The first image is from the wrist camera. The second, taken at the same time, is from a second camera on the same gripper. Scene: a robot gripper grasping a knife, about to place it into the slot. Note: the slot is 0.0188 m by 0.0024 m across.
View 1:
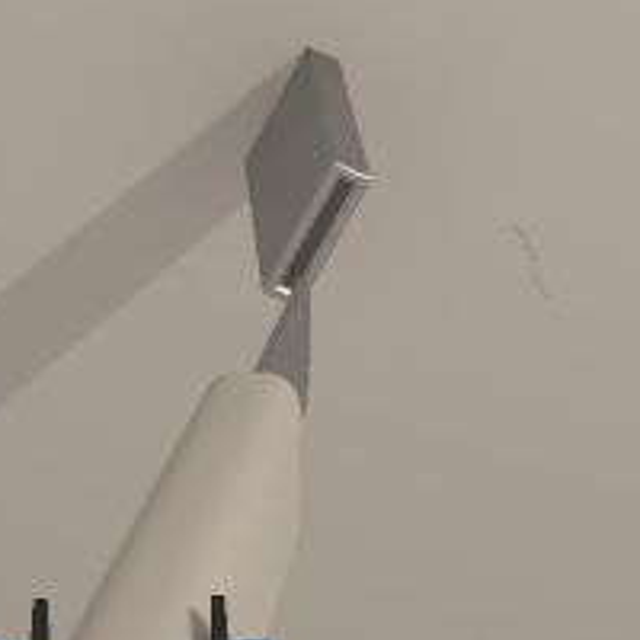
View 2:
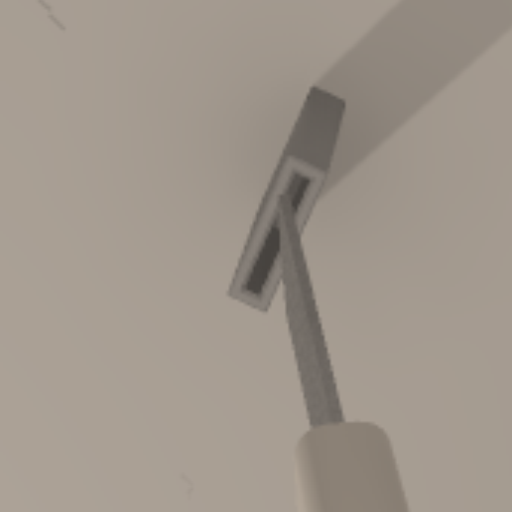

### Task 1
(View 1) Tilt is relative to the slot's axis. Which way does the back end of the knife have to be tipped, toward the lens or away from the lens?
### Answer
Away from the lens

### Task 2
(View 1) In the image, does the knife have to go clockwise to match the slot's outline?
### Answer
Yes.

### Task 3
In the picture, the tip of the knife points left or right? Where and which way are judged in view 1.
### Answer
right

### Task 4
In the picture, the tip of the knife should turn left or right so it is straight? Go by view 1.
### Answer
left

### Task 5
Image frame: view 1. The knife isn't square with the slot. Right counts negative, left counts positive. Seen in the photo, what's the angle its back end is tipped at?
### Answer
7°

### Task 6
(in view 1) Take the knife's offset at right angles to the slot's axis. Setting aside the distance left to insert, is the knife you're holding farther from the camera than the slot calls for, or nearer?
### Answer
Farther

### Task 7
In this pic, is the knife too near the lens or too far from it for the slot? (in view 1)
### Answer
Too far

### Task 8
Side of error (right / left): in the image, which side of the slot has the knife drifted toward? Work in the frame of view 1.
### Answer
Left

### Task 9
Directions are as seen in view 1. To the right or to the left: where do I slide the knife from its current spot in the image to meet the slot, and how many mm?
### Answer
To the right, 3.5 mm
